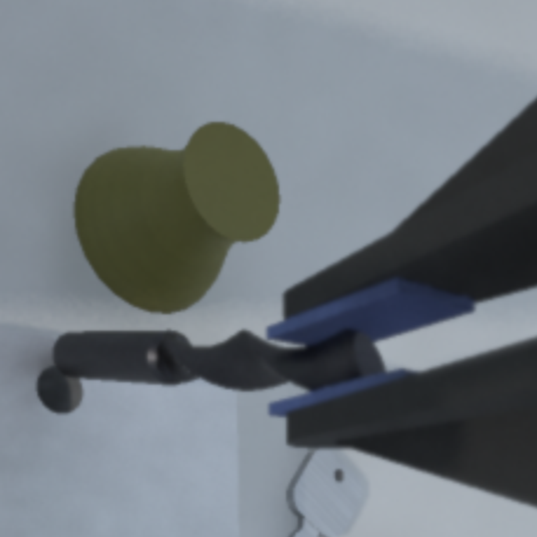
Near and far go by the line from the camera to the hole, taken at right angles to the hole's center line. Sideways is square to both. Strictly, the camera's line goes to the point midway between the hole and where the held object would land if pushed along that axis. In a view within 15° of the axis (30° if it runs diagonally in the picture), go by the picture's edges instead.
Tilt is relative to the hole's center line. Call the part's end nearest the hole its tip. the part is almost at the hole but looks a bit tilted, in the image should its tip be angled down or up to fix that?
its tip should be angled down.

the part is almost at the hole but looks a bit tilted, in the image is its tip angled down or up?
its tip is angled up.

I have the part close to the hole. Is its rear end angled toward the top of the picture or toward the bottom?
Bottom

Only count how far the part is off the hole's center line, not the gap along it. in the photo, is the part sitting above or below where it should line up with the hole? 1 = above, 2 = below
1

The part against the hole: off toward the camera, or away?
away
